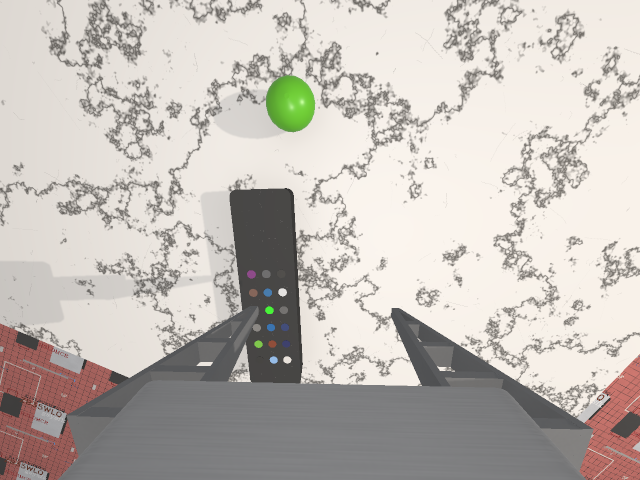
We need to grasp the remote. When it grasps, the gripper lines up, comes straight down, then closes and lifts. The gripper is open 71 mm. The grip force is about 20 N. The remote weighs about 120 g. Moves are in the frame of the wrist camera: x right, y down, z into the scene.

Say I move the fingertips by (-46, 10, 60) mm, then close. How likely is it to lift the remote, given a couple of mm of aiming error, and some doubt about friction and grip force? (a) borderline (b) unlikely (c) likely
b
